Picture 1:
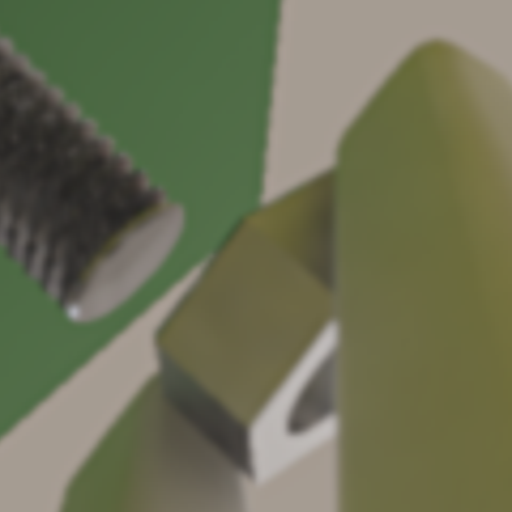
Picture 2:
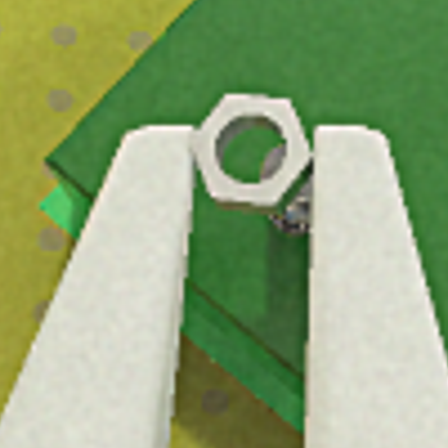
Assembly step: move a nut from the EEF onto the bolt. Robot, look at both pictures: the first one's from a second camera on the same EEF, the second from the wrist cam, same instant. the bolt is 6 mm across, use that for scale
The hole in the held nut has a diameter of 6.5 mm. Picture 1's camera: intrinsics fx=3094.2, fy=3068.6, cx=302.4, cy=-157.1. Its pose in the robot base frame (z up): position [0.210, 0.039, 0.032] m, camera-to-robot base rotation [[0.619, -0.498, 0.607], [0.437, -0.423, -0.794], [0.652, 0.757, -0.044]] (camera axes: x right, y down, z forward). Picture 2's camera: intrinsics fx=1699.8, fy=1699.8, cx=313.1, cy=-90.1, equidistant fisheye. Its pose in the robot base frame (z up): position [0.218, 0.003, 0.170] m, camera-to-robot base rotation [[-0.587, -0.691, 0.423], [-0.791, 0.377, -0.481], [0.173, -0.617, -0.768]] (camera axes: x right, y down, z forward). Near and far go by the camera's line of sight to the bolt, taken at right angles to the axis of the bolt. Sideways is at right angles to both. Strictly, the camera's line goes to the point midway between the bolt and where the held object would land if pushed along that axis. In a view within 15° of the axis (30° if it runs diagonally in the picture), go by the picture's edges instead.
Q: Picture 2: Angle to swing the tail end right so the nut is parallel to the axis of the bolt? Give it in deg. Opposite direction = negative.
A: 3
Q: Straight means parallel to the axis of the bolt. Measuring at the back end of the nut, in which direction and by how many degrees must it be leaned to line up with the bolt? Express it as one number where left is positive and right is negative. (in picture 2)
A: -3°
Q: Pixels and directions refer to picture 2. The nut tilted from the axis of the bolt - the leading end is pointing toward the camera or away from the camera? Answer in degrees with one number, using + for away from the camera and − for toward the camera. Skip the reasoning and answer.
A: 2
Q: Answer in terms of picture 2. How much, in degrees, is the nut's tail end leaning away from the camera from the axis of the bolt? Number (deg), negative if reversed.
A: -2
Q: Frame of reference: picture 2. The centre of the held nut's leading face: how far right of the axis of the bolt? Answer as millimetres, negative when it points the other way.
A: -2.9
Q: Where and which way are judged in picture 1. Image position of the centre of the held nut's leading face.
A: (246, 277)
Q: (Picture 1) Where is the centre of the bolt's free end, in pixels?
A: (131, 266)
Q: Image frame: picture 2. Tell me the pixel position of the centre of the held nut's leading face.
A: (257, 162)
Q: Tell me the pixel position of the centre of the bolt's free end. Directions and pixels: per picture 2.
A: (291, 172)
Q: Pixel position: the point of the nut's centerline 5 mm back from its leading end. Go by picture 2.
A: (250, 148)
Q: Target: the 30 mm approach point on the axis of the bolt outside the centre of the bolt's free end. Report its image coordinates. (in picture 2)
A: (272, 66)
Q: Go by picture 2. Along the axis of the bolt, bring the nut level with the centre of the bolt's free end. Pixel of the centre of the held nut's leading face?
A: (260, 173)
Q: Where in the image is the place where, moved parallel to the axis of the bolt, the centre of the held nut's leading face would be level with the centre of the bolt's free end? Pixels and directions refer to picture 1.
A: (174, 208)
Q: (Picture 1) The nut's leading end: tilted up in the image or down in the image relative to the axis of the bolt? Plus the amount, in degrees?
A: Down, 2 deg
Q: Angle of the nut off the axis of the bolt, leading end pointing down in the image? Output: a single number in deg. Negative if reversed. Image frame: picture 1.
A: 2
